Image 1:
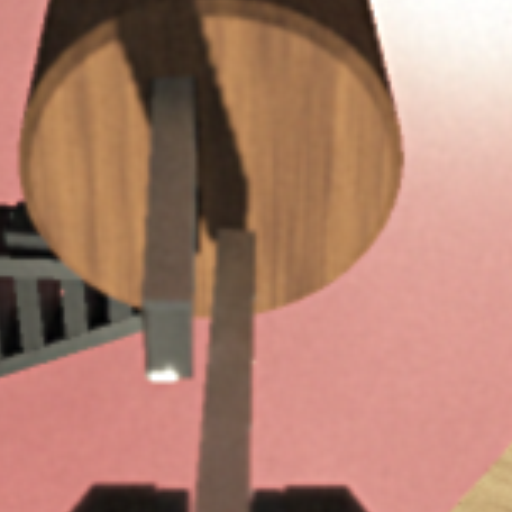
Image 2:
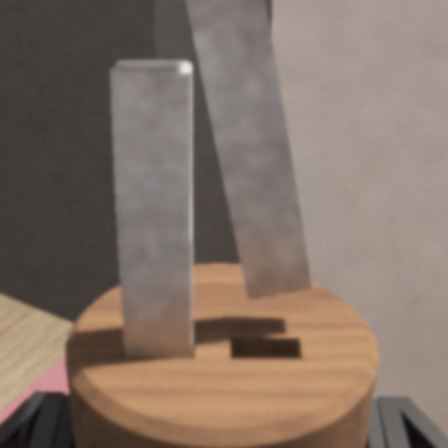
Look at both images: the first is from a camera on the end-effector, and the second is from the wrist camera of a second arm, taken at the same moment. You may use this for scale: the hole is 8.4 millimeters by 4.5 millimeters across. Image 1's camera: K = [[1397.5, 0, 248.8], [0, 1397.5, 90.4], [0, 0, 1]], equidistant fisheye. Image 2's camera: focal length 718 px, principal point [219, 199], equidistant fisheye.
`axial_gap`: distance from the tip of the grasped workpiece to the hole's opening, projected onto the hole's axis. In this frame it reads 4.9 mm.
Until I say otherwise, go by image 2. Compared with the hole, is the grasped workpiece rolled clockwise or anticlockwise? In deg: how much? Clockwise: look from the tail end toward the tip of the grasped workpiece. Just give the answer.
1.3° clockwise
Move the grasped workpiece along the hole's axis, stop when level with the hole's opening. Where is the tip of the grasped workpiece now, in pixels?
[277, 322]
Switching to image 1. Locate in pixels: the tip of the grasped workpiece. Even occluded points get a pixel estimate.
[236, 263]
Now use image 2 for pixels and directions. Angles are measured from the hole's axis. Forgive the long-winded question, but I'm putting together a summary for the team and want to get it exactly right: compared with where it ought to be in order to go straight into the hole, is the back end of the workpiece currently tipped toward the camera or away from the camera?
Toward
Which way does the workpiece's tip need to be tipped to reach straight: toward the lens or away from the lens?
Toward the lens, by 3.6°.
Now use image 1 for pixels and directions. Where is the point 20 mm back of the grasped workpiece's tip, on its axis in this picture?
[231, 366]
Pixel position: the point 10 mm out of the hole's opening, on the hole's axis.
[176, 282]
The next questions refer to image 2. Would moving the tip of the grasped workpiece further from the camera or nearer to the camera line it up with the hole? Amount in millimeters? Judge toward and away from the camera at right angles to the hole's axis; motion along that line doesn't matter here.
5.9 mm nearer
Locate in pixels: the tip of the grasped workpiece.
[279, 288]
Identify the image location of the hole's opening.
[265, 348]
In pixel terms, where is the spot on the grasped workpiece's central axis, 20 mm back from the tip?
[252, 136]
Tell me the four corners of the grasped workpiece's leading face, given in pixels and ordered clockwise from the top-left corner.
[251, 286], [307, 277], [308, 290], [251, 299]
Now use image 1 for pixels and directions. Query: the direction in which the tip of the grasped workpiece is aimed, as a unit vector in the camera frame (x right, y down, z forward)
[0.02, -0.32, 0.95]
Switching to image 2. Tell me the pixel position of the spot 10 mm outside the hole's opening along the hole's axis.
[269, 274]
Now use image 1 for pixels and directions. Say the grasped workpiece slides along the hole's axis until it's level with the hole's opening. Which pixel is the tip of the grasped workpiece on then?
[235, 234]
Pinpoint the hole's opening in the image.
[178, 221]
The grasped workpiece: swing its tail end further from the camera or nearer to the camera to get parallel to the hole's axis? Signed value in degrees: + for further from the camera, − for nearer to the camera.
11.4
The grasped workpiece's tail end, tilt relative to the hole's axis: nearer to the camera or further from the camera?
Nearer
